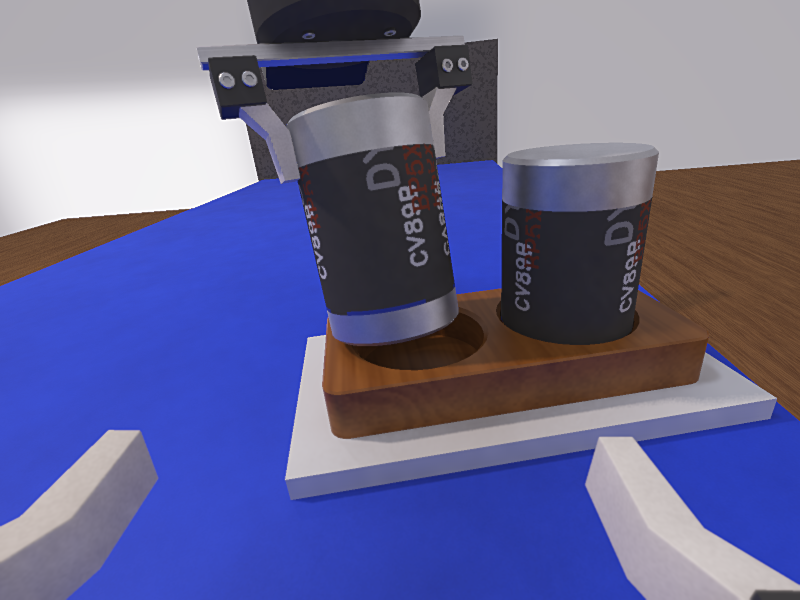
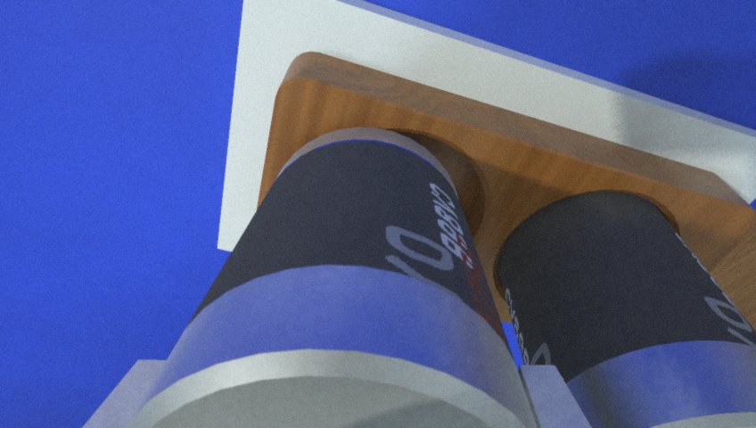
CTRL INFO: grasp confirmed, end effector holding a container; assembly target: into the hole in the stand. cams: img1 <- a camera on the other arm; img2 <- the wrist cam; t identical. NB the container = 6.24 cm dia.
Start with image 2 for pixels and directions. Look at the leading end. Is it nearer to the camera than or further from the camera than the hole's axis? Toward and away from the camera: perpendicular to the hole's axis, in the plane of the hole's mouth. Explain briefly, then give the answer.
Image 2: leading end at (364, 217), hole at (394, 216)
Image 1: leading end at (395, 323), hole at (418, 331)
Let g be the gap along the axis, d the offset away from image 2's camera, and s the offset to the right in image 2
s ≈ -10.0 mm
In image 2 it looks 0.0 mm out along the axis: 0.61 g + 0.79 d + 0.04 s = 0.0
In image 1 it looks 4.9 mm out along the axis: 0.88 g - 0.44 d + 0.19 s = 4.9
Solving: g = 5.8 mm, d = -3.9 mm
Answer: nearer

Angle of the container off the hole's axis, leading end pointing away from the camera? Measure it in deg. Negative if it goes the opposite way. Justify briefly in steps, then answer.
If it were straight, the container would be seen about 38° from end-on
It's seen about 27° from end-on
Its back end leans 38 - 27 = 11° nearer to the camera, so its leading end points further from the camera
Answer: 11

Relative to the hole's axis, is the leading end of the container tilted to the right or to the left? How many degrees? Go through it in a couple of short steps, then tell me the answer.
Leading end at (364, 217)
50 mm back along its center line: (354, 312)
If it were straight, that would be at (357, 342)
The difference has a component of 2.1 px to the left
At about 4.16 px/mm, that's 2.1 / 4.16 = 0.5 mm
Its back end leans asin(0.5 / 50) = 1° that way, so its leading end points to the right
Answer: 1 deg right

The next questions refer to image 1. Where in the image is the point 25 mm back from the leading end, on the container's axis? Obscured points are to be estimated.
(386, 274)

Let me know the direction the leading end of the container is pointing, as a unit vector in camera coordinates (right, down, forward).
[0.18, 0.96, 0.23]

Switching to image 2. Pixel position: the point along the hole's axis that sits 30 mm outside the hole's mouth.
(395, 278)

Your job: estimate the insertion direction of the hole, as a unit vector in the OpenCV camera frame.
[0.01, -0.62, 0.79]

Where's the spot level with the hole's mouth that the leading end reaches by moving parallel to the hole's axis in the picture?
(365, 206)

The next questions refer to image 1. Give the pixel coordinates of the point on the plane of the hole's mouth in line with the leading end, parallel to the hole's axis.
(397, 333)
